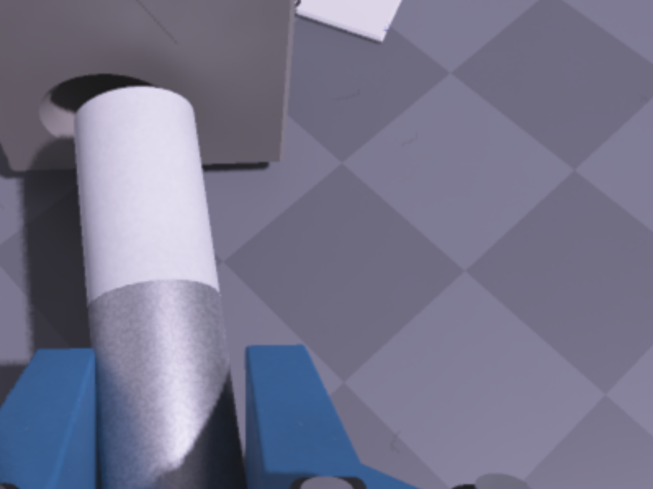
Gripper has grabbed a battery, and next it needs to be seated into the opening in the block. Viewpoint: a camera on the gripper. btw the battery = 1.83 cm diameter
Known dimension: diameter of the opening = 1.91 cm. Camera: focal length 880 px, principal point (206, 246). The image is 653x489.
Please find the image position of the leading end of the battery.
(133, 119)
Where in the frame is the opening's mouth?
(109, 116)
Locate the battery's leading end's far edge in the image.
(132, 149)
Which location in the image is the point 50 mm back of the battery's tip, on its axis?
(170, 449)
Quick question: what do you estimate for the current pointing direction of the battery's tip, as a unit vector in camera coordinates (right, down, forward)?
[-0.13, -0.91, 0.39]
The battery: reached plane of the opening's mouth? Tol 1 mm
no
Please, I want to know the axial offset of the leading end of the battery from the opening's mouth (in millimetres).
4.4 mm
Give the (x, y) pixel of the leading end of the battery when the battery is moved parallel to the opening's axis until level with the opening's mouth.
(134, 95)
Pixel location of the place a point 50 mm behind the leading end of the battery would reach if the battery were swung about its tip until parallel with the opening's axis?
(126, 448)
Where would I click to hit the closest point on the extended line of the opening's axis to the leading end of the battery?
(108, 139)
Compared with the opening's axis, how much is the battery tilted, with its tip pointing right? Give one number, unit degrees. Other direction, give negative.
-7
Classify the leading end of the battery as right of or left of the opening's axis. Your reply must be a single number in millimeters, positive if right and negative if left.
3.8
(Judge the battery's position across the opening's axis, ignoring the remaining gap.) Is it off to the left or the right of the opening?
right
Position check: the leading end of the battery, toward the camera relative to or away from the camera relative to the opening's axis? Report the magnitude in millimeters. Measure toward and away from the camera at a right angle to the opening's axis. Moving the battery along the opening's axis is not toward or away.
toward, 6.0 mm
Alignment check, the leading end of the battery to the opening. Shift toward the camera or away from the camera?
away
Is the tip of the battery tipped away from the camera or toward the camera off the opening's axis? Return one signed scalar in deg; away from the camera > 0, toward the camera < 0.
-2
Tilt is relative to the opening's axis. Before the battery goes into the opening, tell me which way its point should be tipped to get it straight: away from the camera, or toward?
Away
